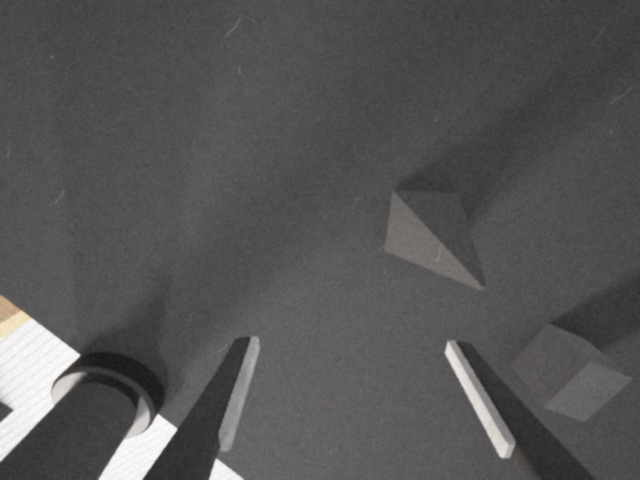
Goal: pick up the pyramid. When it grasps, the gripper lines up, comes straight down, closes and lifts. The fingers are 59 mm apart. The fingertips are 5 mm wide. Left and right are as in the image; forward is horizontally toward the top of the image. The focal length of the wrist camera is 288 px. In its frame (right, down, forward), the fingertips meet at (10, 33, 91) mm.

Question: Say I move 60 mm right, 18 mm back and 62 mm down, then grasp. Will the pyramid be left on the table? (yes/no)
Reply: yes

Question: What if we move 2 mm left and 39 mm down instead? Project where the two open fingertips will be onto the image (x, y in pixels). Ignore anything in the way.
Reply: (273, 281) and (406, 283)
